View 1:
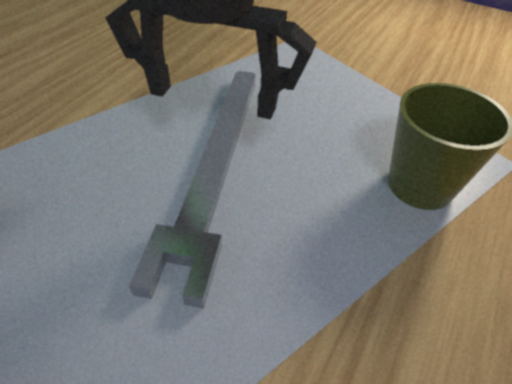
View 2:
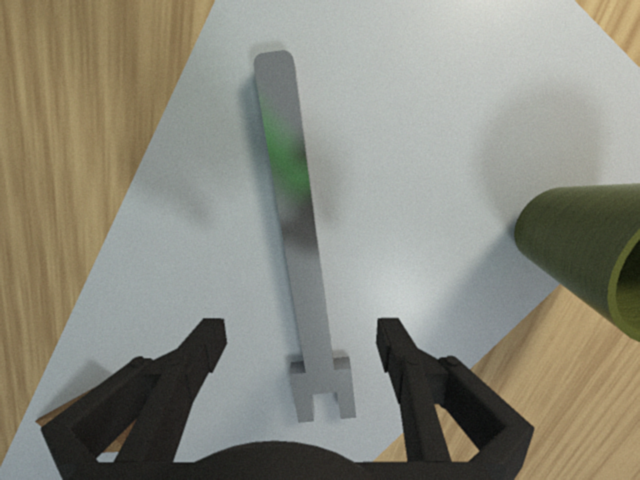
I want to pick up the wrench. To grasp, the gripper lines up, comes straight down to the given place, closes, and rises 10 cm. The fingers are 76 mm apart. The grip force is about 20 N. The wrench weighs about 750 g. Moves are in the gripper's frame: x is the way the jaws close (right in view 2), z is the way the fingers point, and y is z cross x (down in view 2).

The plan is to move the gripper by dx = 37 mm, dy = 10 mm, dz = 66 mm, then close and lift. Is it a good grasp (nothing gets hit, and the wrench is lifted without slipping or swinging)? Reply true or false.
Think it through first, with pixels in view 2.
Open fingertips: (306, 286) and (407, 286)
Their height above the table: 5 mm
Way in: a finger hits the wrench at (305, 283).
Answer: false

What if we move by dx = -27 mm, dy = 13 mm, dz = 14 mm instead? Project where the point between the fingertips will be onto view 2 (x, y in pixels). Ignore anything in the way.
(255, 334)

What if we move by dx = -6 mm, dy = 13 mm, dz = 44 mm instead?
(297, 306)

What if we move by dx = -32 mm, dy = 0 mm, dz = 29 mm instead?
(252, 301)

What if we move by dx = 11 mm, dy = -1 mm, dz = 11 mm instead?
(323, 317)
